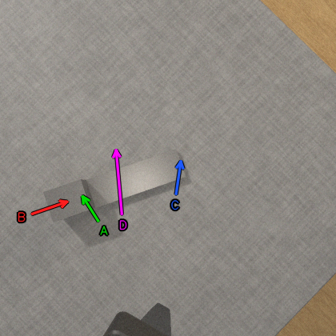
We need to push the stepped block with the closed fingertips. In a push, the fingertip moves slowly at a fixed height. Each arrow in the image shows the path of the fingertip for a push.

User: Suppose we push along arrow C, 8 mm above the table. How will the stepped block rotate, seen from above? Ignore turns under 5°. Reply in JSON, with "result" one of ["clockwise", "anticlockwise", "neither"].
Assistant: {"result": "anticlockwise"}
